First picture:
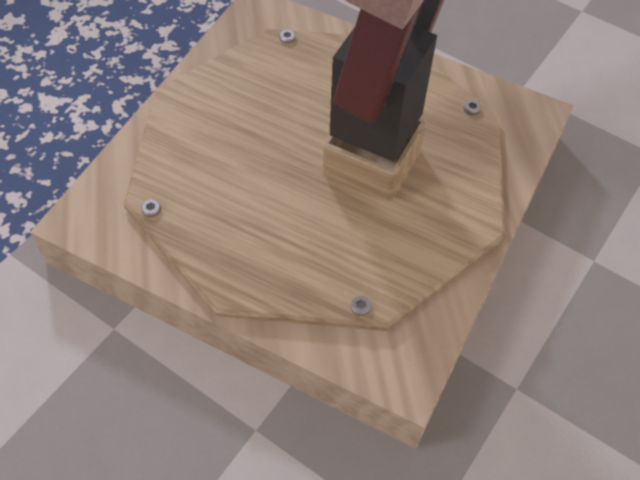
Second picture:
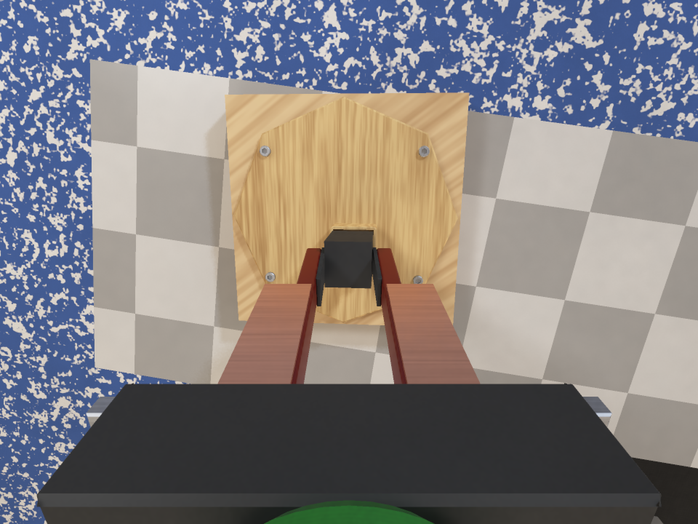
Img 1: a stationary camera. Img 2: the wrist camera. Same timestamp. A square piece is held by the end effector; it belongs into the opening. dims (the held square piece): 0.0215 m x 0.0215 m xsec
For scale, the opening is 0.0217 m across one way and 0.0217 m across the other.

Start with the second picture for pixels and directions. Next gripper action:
It's lined up and straight, so slide it straight in.
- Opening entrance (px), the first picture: (375, 132)
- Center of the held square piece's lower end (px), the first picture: (376, 124)
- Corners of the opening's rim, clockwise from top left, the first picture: (359, 97), (421, 121), (392, 169), (328, 143)
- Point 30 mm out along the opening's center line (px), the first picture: (383, 60)
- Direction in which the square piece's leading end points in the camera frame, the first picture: [-0.02, 0.54, 0.84]
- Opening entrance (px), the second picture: (353, 249)
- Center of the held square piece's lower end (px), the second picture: (352, 251)
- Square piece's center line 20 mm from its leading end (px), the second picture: (349, 259)
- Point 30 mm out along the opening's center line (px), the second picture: (349, 262)
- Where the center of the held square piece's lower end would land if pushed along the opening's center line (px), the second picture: (353, 249)
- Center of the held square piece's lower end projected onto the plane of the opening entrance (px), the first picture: (375, 132)
